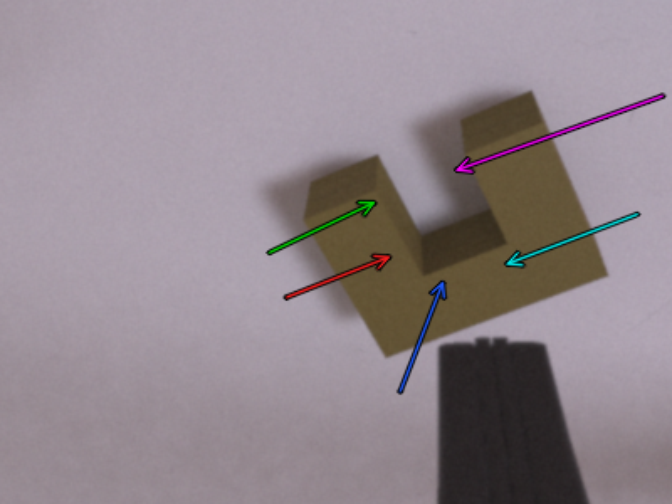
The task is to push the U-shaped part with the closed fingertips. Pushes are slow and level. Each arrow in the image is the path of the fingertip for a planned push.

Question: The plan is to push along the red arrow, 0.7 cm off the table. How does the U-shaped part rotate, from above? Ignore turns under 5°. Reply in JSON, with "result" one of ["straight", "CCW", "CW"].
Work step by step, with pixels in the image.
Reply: The push goes from (286, 297) to (388, 257).
In the image, it goes mostly right.
The center of mass is at (460, 236). Projected to the push's height, it's at (460, 226).
The push's line passes through the center of mass.
Pushing right, through the center of mass, slides it with almost no turn.
Answer: {"result": "straight"}
